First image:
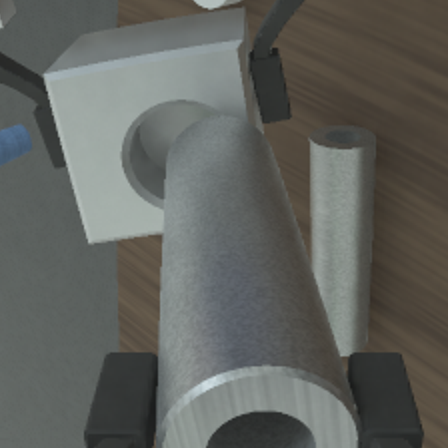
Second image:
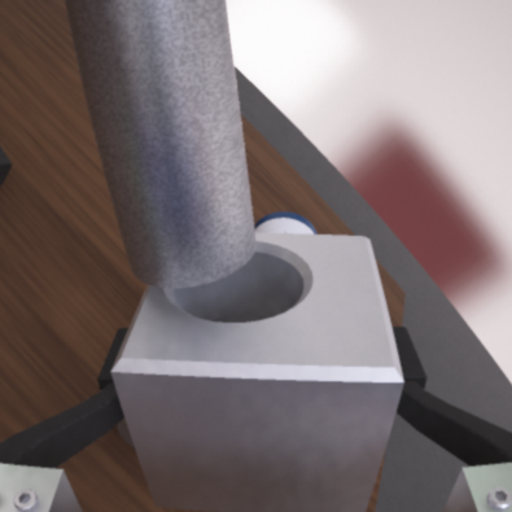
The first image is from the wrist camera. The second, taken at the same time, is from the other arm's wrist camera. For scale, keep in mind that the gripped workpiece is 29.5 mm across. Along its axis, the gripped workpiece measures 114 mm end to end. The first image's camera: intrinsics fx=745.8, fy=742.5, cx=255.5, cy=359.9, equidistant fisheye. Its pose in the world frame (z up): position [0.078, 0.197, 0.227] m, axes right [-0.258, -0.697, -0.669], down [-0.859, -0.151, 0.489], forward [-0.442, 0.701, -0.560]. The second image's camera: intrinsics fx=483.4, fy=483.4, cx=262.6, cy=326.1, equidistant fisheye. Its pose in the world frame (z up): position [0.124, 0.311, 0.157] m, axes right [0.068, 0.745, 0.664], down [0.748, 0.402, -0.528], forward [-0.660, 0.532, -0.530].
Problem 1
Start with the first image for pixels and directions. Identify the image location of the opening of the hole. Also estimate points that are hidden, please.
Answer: [182, 158]
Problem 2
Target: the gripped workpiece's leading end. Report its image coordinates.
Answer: [220, 167]
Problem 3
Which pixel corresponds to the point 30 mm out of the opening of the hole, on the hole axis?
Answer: [172, 203]
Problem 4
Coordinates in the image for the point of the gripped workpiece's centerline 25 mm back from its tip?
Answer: [225, 203]
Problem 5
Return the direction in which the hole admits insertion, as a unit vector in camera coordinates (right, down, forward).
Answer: [0.00, -0.60, 0.80]
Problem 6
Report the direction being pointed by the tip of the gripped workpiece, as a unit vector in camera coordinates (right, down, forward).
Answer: [-0.09, -0.58, 0.81]
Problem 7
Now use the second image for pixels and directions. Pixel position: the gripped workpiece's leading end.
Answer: [192, 250]
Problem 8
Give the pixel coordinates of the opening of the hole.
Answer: [237, 276]
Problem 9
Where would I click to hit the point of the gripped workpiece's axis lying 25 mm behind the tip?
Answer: [172, 148]
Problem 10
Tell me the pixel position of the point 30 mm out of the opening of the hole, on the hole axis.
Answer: [232, 150]
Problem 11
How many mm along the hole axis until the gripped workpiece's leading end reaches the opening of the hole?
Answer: 5.3 mm
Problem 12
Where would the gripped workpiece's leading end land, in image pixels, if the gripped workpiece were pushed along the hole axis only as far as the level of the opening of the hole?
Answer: [194, 270]
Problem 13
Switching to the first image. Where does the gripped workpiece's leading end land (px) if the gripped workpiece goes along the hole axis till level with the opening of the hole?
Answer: [221, 160]
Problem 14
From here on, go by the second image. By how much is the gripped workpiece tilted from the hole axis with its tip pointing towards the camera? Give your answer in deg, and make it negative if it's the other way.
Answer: 0
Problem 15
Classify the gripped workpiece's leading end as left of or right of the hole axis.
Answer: Left
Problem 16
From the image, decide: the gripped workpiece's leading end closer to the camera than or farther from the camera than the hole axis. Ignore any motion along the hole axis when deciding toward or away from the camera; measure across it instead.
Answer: Farther
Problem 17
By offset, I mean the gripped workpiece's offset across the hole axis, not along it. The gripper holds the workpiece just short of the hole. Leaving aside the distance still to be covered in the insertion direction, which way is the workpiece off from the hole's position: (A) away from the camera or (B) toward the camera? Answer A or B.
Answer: A
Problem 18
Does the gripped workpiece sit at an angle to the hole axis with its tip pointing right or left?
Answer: Right
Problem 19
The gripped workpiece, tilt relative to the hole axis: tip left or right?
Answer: Right
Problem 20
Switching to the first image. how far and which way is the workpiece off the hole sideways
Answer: 10.7 mm right
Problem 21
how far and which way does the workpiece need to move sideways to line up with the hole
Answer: 10.7 mm left
